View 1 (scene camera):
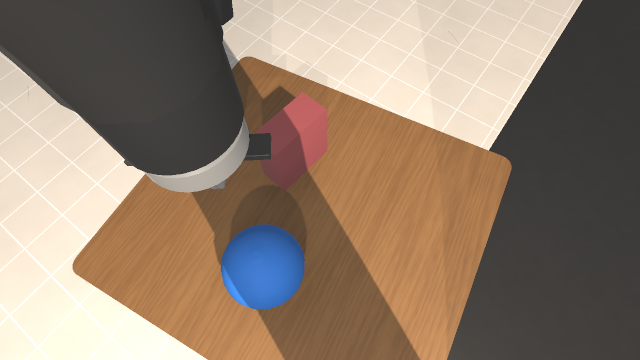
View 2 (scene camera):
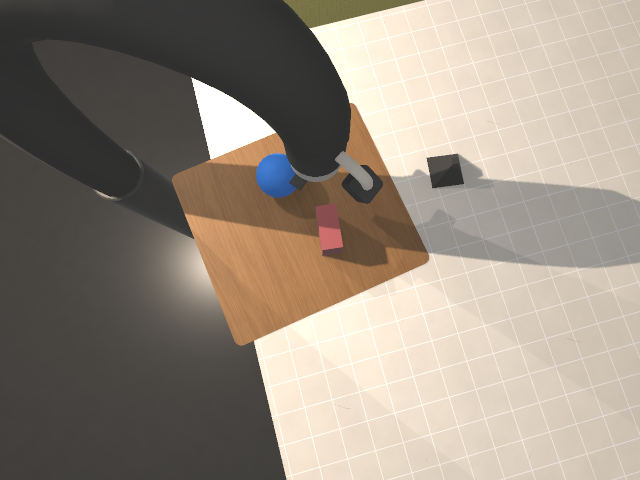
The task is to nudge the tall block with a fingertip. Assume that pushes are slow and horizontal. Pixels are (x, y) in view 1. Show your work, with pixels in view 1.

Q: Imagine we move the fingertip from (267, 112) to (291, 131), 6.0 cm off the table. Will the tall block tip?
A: Center of mass: (293, 144)
The push is 6.0 cm up, and the edge of the base is 1.5 cm past the center of mass.
Tipping takes table friction over about 0.2, and most tables have more.
Answer: Yes.
